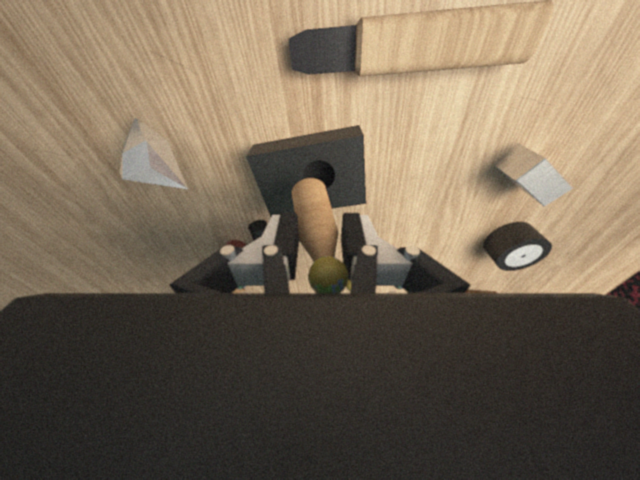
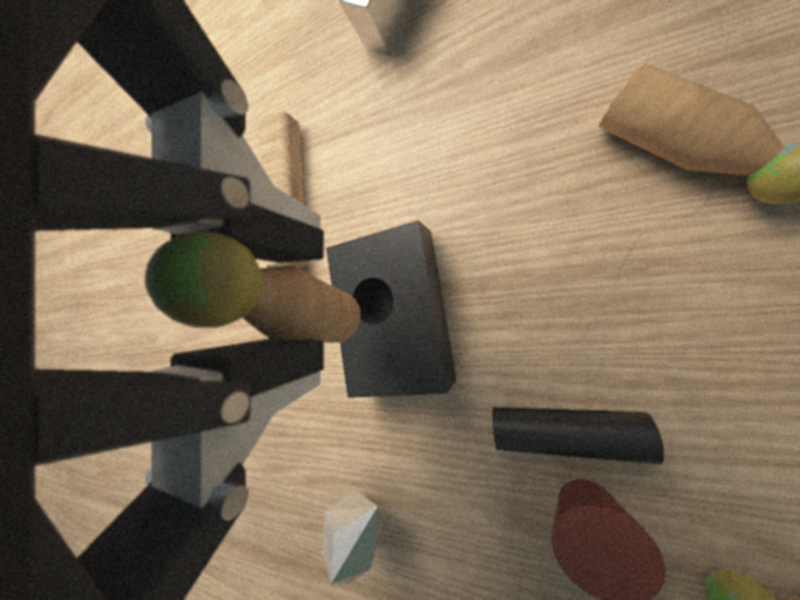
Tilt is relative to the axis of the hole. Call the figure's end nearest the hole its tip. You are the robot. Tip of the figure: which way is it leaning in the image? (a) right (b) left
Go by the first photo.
b
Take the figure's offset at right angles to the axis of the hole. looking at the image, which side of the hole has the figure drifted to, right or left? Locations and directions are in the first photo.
left
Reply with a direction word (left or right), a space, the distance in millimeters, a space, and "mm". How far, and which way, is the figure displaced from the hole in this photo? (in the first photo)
left 5 mm
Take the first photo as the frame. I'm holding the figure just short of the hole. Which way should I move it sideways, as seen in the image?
Right.
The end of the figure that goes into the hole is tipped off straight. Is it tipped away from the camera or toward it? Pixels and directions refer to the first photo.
toward
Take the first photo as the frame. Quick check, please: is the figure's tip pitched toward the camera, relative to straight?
Yes
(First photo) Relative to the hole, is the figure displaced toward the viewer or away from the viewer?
Toward the viewer
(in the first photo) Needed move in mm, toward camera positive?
-2 mm
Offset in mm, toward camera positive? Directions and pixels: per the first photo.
2 mm
